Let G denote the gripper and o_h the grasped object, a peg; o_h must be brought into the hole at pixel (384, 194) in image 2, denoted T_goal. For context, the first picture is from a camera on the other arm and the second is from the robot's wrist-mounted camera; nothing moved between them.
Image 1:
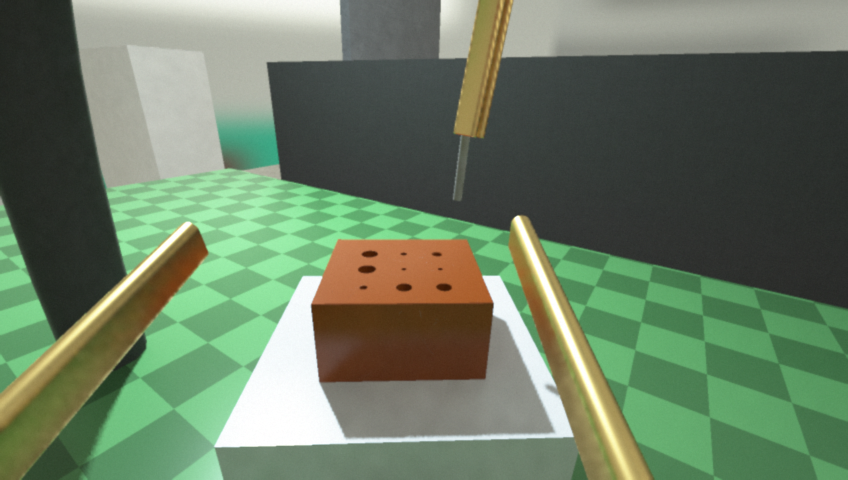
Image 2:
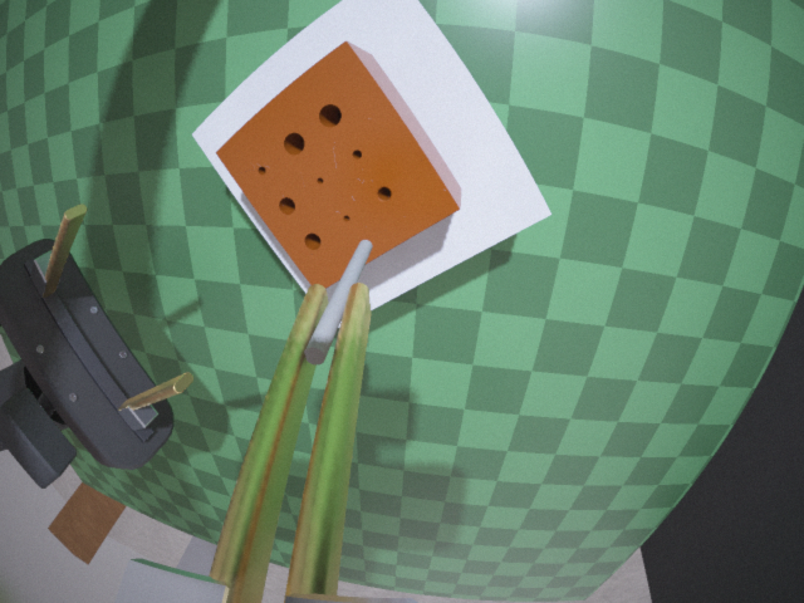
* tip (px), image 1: [457, 199]
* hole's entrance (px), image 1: [437, 254]
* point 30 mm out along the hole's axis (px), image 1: [439, 201]
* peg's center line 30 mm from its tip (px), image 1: [465, 138]
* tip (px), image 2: [365, 246]
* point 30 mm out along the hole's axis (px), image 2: [365, 213]
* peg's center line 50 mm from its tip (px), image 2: [322, 339]
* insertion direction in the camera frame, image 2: [0.14, -0.47, 0.87]
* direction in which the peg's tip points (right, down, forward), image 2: [0.08, -0.51, 0.85]
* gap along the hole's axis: 32.4 mm
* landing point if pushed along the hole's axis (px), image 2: [385, 218]
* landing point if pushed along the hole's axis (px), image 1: [453, 257]
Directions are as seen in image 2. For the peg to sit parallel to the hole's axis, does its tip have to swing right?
yes
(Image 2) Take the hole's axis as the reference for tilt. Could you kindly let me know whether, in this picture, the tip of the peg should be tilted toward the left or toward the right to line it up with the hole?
The tip should be tilted toward the right.
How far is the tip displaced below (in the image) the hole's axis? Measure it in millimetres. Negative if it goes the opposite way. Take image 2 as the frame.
+9.8
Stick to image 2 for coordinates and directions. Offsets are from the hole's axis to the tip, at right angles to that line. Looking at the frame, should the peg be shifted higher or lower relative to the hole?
Higher
